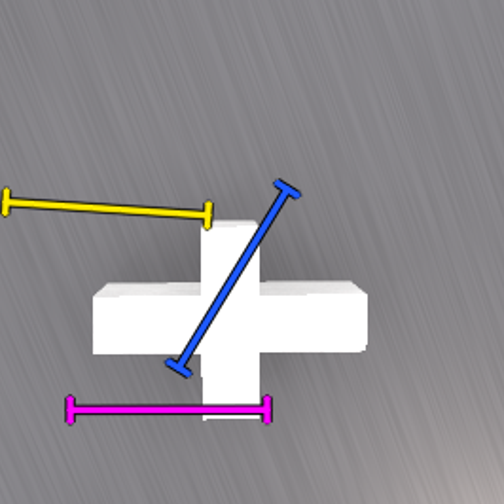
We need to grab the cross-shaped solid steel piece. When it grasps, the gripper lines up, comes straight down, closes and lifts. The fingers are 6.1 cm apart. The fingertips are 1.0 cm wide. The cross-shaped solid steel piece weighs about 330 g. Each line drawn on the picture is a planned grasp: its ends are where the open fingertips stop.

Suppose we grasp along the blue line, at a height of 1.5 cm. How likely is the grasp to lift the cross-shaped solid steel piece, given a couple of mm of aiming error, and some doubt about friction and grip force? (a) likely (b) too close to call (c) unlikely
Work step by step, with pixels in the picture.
Open fingertips: (178, 367) and (287, 189)
Way in: clear.
The fingers overlap it by 0.8 cm from their tips.
Width at the pads: 4.2 cm
Once gripped, the pads press on it about 15° from head-on.
Weight: about 330 g
Center of mass: (230, 315), 0.7 cm horizontally from the middle of where it's gripped
The pads can hold that.
Answer: a
